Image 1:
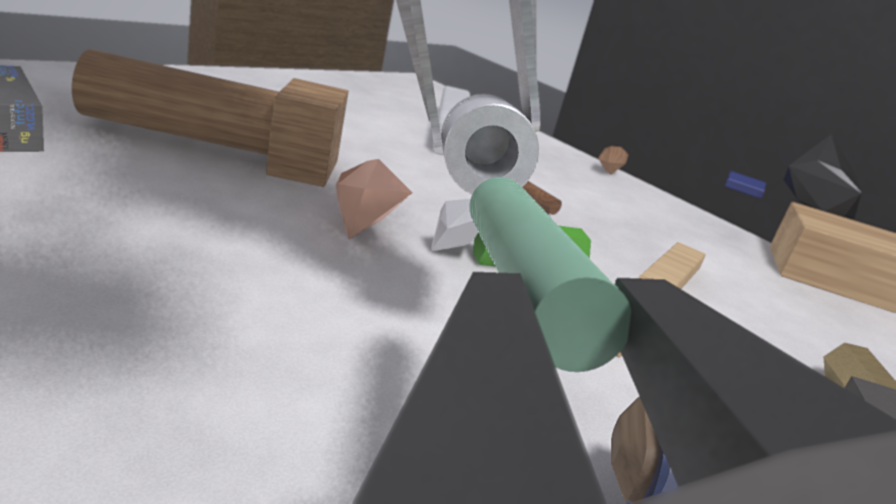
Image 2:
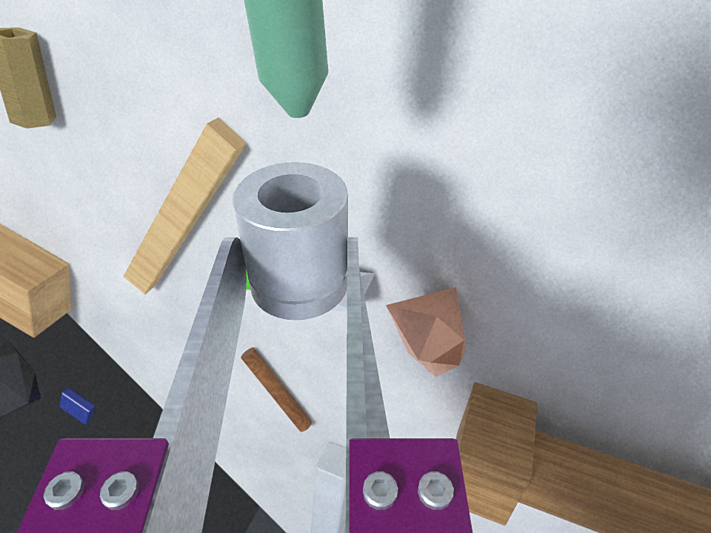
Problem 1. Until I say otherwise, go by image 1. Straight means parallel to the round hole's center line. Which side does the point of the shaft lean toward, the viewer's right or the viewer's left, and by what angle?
The viewer's left, 3°
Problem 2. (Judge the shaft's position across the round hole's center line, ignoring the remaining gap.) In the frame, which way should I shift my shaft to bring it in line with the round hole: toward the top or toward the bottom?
top
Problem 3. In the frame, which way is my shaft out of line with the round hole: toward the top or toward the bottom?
bottom
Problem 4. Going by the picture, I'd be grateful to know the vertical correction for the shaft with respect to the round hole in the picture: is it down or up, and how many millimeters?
Up, 10.0 mm
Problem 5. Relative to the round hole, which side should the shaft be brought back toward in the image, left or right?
Right
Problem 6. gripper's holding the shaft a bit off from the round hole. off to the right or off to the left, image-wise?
to the left
